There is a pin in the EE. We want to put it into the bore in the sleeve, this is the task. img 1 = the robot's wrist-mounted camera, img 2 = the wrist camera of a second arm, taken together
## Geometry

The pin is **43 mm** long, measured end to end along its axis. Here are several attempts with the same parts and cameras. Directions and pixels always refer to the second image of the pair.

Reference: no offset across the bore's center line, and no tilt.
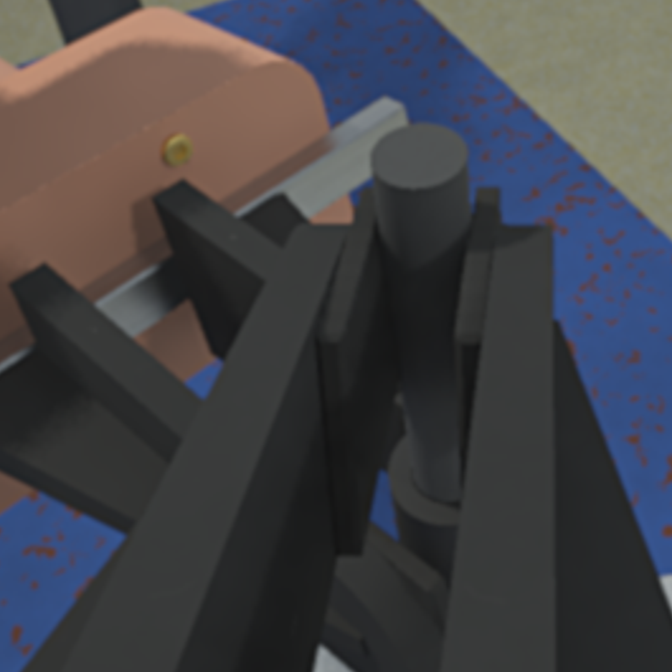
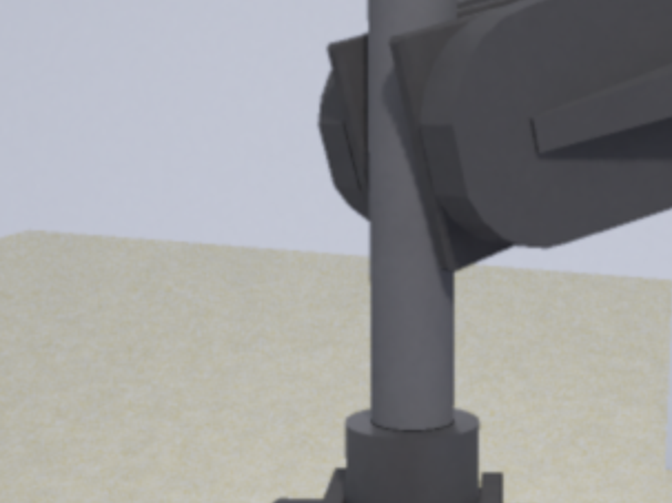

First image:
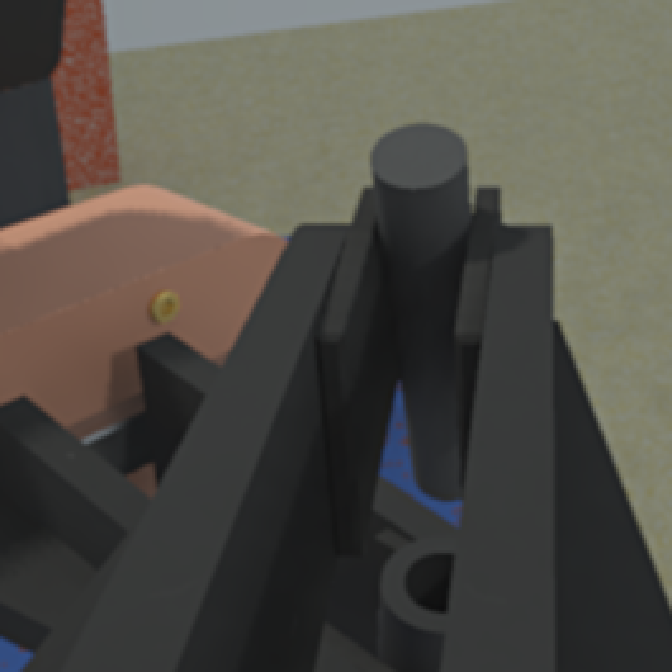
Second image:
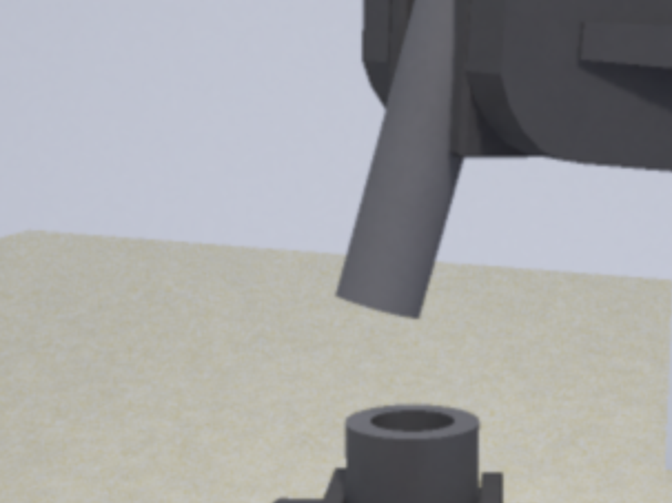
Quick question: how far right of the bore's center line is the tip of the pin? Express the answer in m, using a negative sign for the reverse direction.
-0.0032
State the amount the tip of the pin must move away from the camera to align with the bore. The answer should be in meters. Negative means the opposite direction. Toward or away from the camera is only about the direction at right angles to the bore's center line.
0.0024
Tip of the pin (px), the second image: (377, 306)
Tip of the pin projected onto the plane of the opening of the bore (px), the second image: (378, 427)

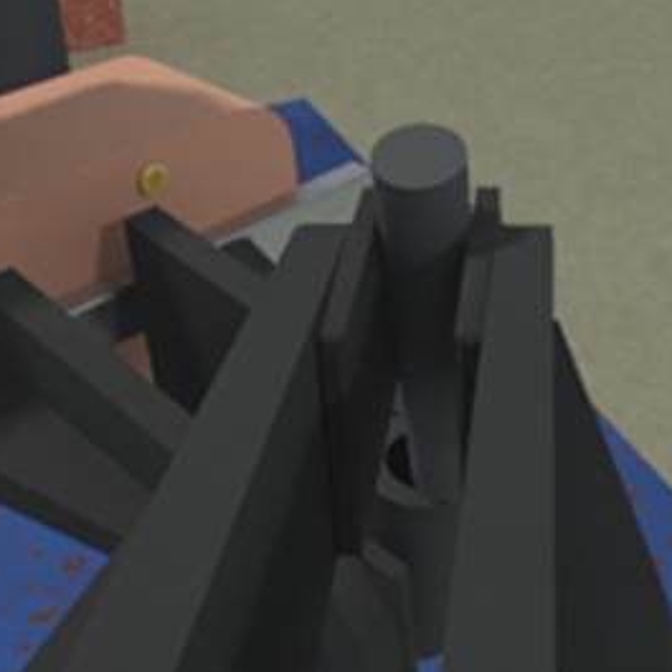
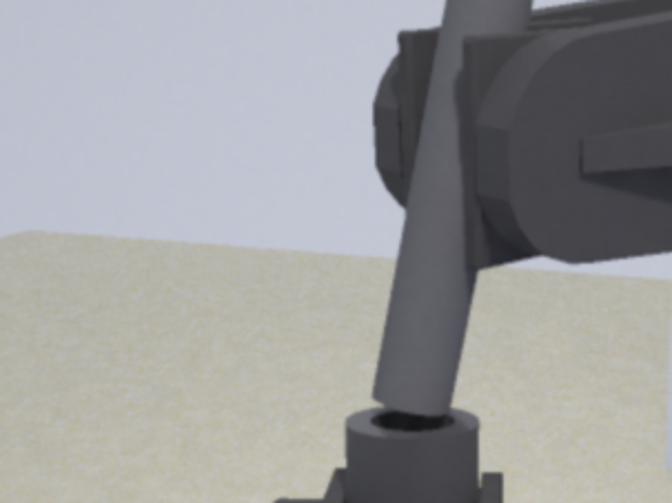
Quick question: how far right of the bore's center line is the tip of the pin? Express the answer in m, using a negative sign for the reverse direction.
-0.0002
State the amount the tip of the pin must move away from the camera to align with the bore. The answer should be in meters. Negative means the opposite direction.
-0.0034
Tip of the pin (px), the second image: (410, 402)
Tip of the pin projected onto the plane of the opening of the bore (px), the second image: (410, 411)

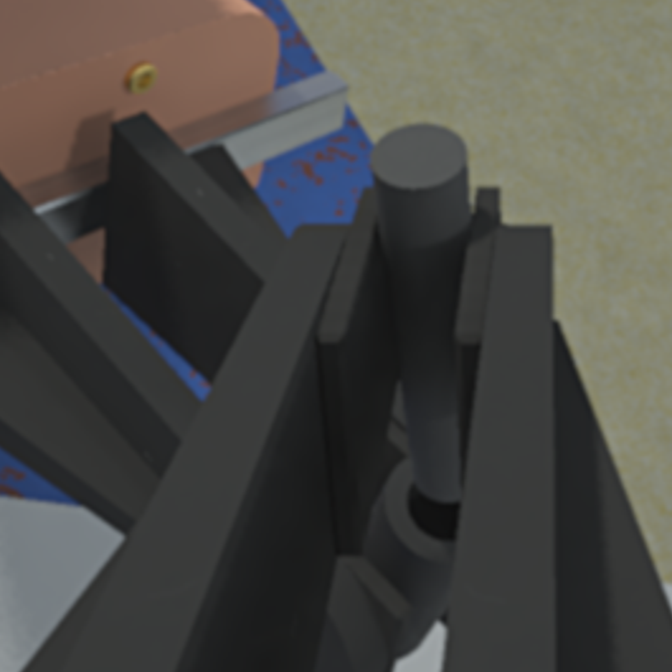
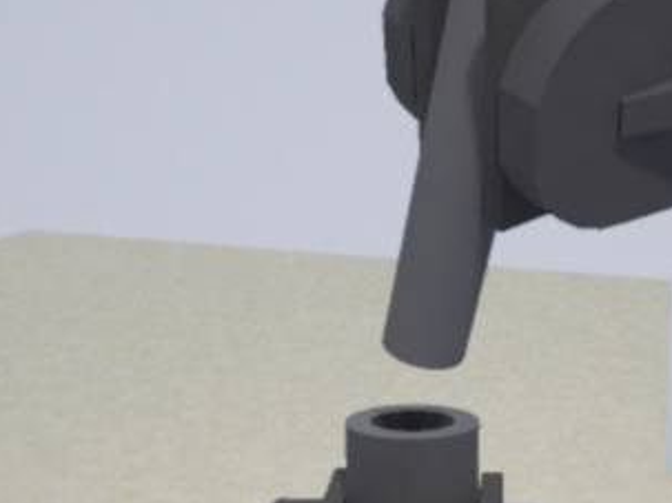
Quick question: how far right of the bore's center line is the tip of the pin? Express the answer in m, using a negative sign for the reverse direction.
0.0010
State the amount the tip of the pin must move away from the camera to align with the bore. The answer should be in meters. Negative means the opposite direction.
0.0012
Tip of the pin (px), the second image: (423, 347)
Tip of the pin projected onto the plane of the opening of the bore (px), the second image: (423, 423)

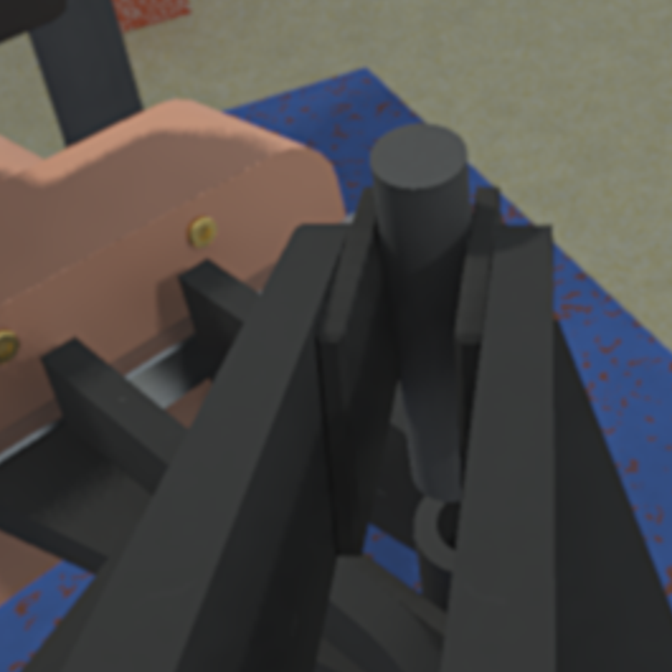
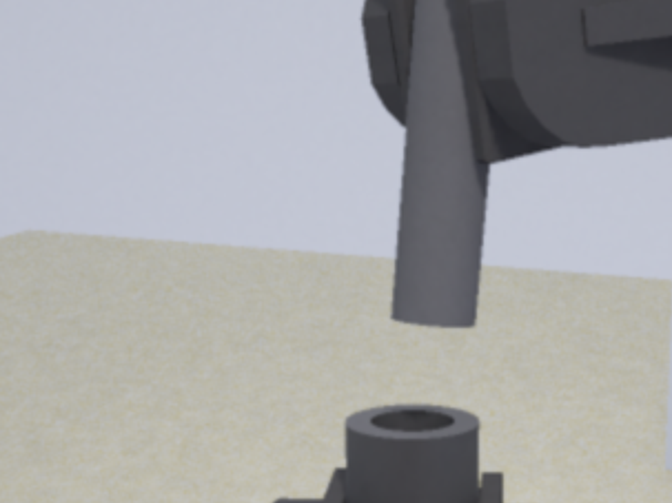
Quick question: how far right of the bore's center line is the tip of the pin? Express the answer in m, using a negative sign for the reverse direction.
0.0019
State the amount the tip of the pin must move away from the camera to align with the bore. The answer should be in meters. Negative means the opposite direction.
0.0010
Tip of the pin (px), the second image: (433, 321)
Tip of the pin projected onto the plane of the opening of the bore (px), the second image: (432, 423)
